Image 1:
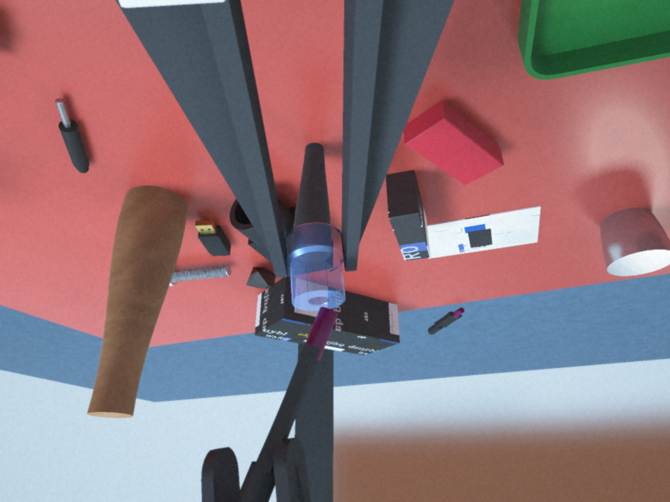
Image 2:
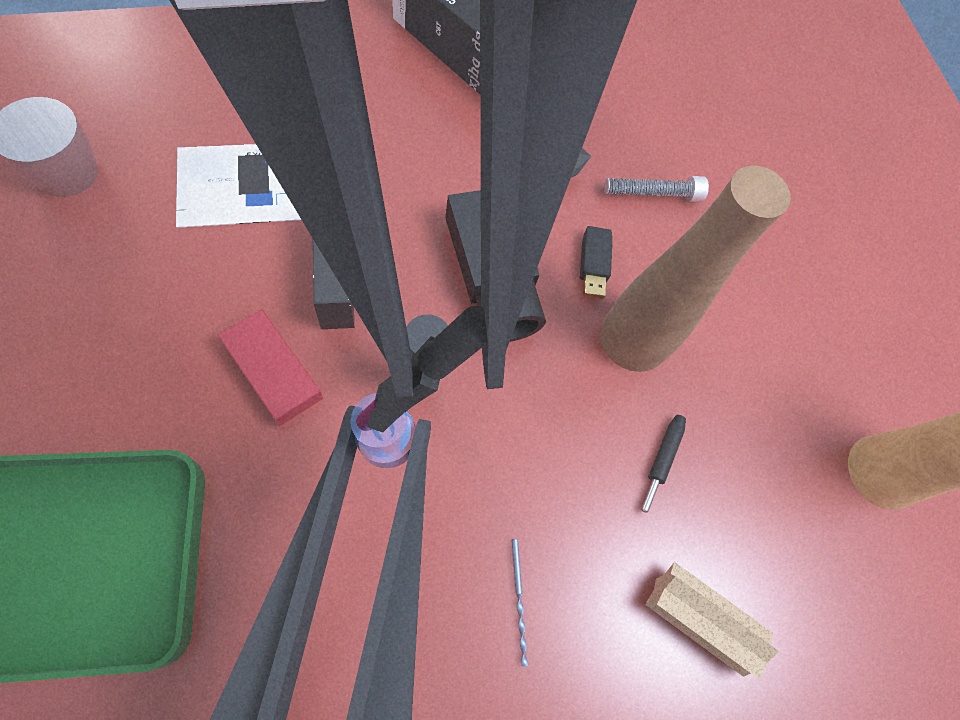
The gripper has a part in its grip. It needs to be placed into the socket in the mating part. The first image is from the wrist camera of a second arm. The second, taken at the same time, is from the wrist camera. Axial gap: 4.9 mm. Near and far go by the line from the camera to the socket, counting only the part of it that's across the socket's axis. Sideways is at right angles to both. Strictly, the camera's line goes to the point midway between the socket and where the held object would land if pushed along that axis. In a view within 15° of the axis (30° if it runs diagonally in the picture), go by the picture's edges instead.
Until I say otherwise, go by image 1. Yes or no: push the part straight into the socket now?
No. Tilt the part's tail end 27° to the right and 9° toward the viewer, pivoting on its tip. Move the part 3 mm to the left and 3 mm away from the viewer. Then slide it straight in.
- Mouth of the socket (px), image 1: (318, 301)
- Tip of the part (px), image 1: (329, 310)
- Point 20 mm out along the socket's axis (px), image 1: (323, 357)
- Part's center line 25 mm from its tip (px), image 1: (300, 381)
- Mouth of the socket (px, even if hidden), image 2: (379, 419)
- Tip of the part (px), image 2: (365, 421)
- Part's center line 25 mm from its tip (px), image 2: (394, 396)
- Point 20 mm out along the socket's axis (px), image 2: (370, 401)
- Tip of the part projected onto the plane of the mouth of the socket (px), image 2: (367, 426)
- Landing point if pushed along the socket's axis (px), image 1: (327, 297)
